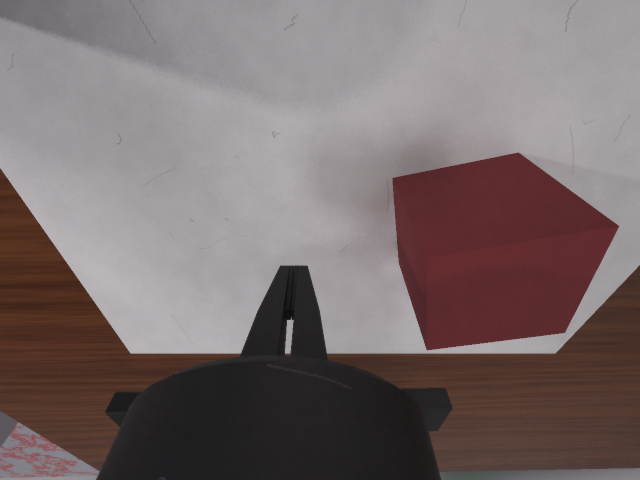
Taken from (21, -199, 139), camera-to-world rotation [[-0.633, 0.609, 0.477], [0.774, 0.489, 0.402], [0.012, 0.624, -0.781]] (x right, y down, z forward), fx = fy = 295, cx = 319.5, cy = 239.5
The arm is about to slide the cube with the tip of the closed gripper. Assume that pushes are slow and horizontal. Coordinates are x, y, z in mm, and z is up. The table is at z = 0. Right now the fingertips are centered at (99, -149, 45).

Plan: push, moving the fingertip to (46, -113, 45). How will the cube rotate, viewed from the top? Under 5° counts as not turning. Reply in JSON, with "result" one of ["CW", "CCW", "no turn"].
{"result": "CW"}

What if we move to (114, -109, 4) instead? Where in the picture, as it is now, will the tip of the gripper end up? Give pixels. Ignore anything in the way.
(334, 264)

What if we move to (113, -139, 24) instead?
(295, 264)
